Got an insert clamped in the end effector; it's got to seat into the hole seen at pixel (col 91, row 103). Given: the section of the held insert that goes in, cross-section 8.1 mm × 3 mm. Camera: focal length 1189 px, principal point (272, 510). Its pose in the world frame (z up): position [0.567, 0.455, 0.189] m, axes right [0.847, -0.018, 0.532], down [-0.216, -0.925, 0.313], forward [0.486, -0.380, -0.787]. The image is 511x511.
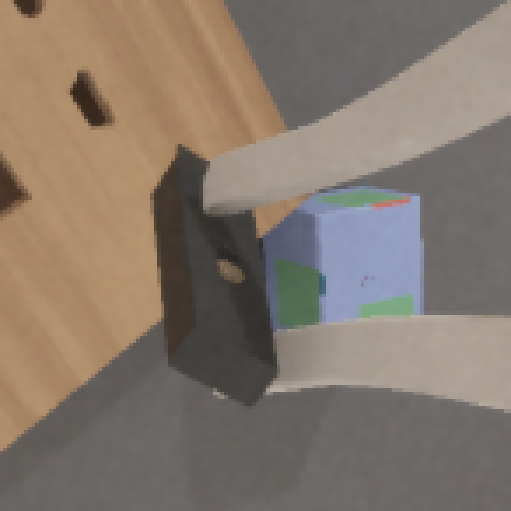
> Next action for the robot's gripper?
Swing the insert's back end 22° toward the top of the picture and 23° further from the camera, pivoting on its tip. Turn it 29° clockwise, as seen from its back end. Move the insert 6.4 mm toward the top of the picture and 2.4 mm nearer to the camera. Then guide it straight in.

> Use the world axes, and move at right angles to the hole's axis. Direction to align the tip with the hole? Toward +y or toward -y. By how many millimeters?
+y, 6.8 mm

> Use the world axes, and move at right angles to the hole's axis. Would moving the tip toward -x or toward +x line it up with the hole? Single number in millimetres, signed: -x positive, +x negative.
+1.2

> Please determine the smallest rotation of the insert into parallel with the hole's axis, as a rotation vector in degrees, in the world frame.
[-18, 26, 0]

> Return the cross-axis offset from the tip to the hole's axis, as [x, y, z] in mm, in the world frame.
[-1.2, 6.8, 0.0]

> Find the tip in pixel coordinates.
(198, 166)

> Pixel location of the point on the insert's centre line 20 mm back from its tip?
(206, 235)

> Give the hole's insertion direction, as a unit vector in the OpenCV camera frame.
[-0.53, -0.31, 0.79]

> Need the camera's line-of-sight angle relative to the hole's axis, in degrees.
24°

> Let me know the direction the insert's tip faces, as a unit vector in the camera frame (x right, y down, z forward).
[-0.10, -0.63, 0.77]

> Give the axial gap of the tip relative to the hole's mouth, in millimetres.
30.6 mm

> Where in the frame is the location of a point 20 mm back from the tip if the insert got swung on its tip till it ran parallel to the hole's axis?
(278, 181)

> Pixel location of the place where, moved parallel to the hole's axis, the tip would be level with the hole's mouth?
(102, 149)
